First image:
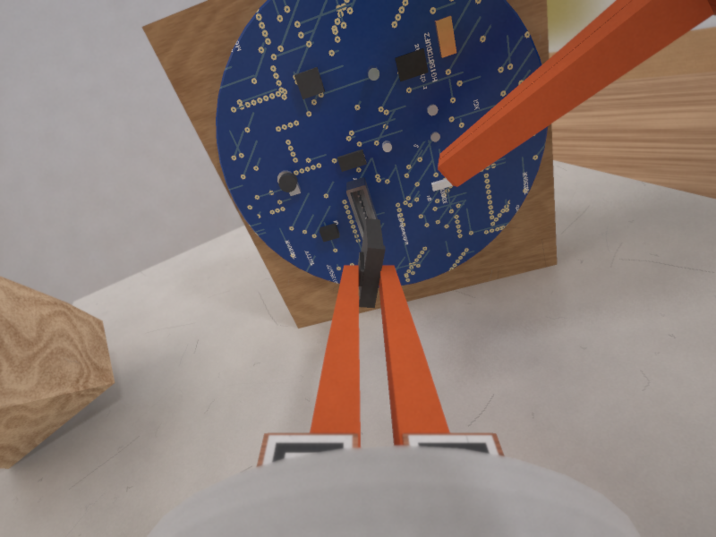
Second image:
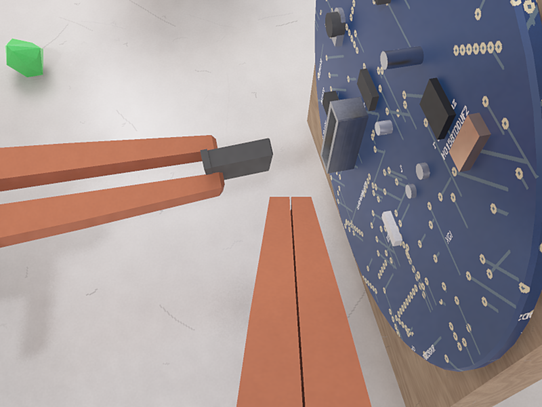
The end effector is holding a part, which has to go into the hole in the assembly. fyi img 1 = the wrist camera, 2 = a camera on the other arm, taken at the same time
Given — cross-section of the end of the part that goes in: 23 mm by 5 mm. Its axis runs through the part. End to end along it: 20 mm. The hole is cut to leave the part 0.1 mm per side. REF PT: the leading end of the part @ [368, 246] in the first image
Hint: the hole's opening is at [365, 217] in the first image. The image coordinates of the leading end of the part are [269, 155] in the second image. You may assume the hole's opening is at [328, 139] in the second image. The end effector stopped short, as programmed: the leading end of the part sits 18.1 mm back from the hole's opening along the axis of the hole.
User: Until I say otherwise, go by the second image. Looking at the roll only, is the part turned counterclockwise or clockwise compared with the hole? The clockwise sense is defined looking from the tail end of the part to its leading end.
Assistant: Clockwise
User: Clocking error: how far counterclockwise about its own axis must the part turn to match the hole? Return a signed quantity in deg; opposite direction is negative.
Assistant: 23.4
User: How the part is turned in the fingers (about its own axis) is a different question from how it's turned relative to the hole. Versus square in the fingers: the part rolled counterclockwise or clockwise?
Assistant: Clockwise
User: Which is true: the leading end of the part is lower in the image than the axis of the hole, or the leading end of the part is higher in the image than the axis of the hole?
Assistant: Lower
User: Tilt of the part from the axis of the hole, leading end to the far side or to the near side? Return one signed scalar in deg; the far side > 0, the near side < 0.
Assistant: -3.8
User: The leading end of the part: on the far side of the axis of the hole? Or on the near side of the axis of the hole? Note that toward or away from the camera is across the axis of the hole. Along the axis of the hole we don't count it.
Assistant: Far side
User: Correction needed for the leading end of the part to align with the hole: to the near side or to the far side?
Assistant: Near side
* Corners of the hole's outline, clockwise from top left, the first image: [350, 192], [363, 189], [379, 240], [367, 243]
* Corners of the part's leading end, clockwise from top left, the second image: [269, 137], [273, 154], [269, 170], [266, 155]
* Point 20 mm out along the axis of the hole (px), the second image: [263, 150]
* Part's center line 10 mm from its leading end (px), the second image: [236, 162]
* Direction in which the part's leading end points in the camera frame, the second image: [0.98, -0.21, 0.08]
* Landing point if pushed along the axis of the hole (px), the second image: [327, 145]
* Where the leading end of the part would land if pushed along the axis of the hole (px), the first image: [367, 223]
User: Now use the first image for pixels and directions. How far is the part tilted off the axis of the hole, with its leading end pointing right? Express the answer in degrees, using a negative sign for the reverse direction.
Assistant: -0.2
